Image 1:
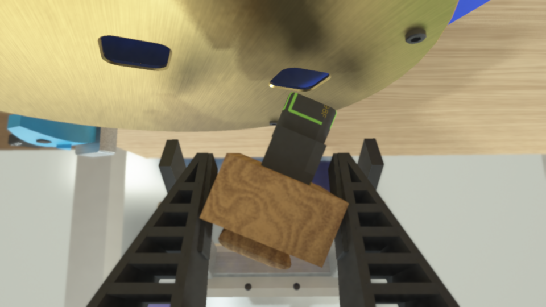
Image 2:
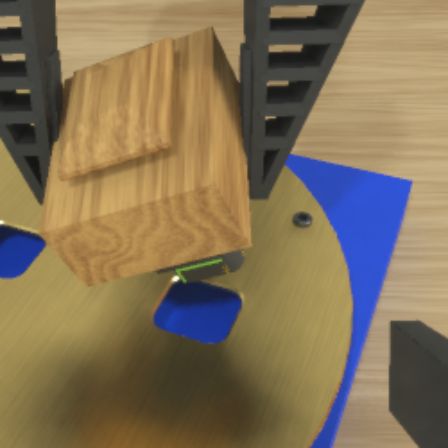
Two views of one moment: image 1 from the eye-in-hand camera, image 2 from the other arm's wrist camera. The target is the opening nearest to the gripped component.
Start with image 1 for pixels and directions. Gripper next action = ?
Tilt the gripped component's back end 24° right and 6° toward the camera, pivoting on its leading end. Roll it 20° clockwise, as seen from its back end. Move the gripped component 4 mm left and 7 mm away from the camera. Then guide it straight in.
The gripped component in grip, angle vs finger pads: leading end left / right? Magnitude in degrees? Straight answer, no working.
23° right
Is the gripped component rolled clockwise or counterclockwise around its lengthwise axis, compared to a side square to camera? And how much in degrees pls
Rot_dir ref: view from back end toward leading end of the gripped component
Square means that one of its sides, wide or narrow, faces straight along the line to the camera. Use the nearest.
5° clockwise
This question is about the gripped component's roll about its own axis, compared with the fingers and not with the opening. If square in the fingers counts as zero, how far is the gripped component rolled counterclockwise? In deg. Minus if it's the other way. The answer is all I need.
-2
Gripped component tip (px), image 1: [311, 104]
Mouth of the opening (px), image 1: [298, 80]
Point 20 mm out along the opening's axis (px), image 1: [300, 133]
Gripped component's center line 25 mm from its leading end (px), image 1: [283, 172]
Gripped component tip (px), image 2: [211, 250]
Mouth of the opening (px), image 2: [197, 307]
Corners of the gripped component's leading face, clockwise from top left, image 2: [181, 233], [241, 217], [244, 270], [180, 285]
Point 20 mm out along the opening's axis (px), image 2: [199, 246]
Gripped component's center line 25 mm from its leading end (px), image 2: [168, 184]
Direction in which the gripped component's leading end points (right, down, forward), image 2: [0.43, 0.59, 0.69]
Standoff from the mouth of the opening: 12 mm
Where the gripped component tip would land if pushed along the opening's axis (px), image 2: [210, 285]
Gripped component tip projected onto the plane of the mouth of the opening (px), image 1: [310, 72]
